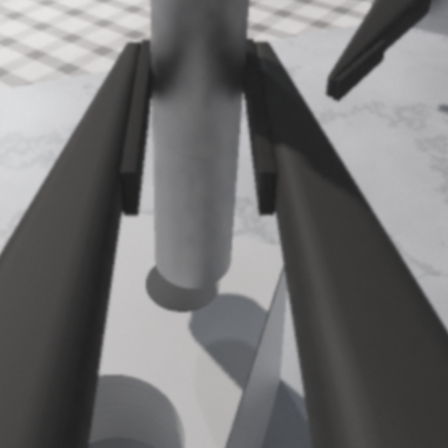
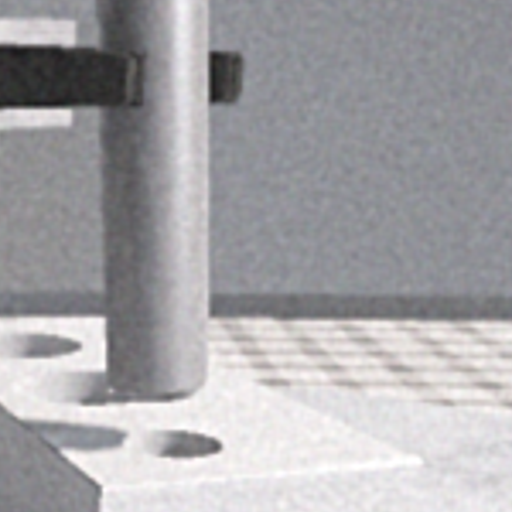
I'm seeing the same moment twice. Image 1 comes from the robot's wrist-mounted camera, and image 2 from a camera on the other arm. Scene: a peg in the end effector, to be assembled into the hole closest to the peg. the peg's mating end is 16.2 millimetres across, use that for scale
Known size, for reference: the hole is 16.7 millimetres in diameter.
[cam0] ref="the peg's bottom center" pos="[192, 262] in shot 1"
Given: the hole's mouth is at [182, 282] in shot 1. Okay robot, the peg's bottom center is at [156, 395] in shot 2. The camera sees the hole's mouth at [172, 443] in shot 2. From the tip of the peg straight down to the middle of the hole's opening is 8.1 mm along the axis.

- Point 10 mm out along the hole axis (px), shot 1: [182, 248]
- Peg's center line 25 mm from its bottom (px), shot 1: [195, 175]
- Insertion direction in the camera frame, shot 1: [0.01, 0.89, 0.46]
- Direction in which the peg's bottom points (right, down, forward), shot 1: [-0.01, 0.84, 0.54]
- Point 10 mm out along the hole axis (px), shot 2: [177, 384]
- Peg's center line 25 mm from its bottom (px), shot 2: [154, 239]
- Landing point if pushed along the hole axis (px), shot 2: [153, 442]
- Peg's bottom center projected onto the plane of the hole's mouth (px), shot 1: [193, 290]
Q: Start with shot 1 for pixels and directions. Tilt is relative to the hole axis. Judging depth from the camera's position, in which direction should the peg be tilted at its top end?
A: Away from the camera's position
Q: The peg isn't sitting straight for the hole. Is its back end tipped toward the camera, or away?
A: Toward
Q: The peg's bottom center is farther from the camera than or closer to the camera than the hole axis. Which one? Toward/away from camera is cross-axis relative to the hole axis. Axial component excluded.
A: Closer
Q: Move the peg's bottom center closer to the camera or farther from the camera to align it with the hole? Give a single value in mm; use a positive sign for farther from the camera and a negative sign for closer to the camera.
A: 2.3
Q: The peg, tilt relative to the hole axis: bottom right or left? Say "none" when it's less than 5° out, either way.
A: none
